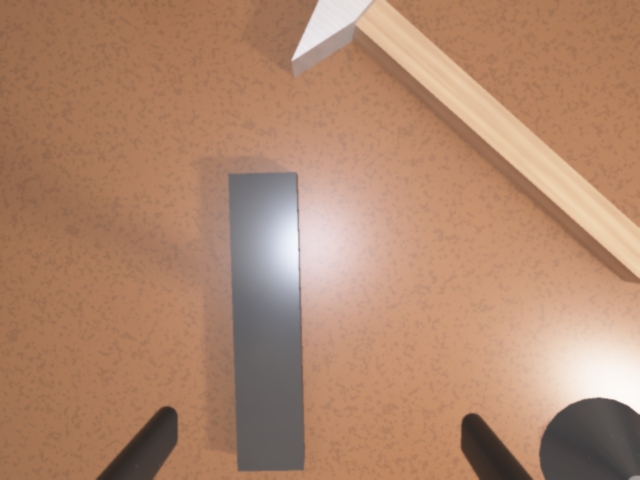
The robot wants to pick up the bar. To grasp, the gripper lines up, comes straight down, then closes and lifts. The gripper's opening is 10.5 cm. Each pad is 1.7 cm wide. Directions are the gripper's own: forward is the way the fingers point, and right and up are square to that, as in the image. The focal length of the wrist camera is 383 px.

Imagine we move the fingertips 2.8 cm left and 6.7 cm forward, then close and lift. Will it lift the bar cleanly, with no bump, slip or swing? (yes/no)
yes
